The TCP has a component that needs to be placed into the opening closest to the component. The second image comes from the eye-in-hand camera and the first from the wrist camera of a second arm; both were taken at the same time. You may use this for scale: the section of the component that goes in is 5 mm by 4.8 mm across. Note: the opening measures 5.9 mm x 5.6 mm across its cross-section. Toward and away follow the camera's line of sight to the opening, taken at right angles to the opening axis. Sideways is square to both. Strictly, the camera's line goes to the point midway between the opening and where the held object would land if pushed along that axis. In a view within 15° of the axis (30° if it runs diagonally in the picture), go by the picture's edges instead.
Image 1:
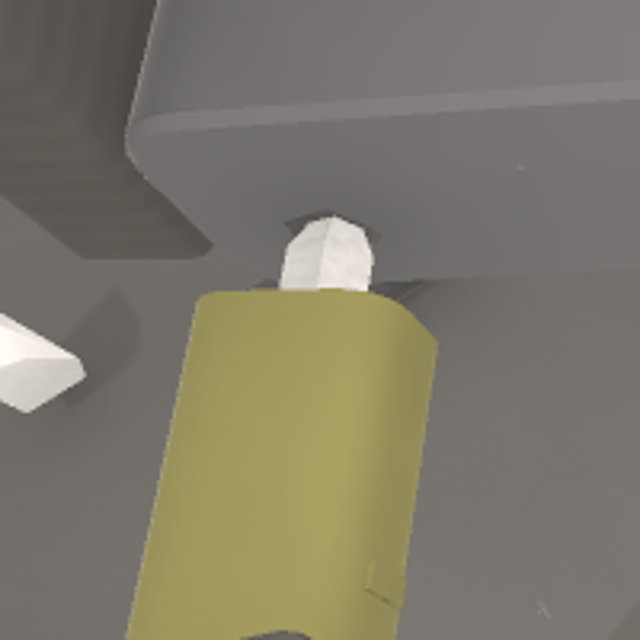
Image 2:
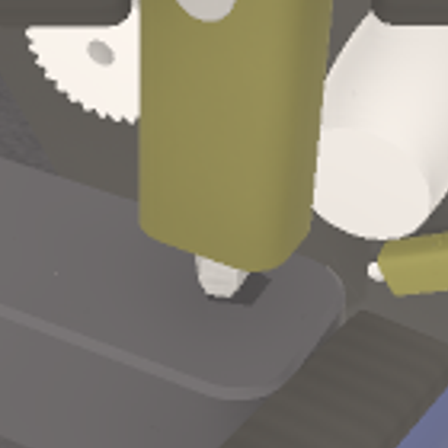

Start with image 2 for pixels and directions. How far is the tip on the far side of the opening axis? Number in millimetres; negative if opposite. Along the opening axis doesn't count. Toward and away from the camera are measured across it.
-0.5
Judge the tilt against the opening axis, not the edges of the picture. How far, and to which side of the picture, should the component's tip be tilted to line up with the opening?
3° to the right
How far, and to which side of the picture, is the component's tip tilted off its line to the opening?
3° to the left
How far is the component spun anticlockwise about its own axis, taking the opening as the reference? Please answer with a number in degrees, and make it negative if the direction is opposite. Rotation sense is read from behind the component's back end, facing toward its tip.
0
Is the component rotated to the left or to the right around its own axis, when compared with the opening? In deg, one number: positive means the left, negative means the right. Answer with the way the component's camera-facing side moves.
0
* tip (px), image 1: (337,229)
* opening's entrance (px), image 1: (334,235)
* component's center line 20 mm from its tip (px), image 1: (282,541)
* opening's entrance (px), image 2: (235,283)
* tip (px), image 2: (221,285)
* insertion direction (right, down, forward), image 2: [0.03, 0.78, 0.63]
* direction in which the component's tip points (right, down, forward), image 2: [-0.02, 0.79, 0.61]
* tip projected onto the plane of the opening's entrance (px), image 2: (221,287)
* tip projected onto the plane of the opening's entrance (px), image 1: (338,226)
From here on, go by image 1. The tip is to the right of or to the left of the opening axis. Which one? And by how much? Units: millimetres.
right, 0.1 mm
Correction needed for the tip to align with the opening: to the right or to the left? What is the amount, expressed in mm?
left, 0.1 mm
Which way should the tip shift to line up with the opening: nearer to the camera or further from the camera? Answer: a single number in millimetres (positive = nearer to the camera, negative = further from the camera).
-1.2
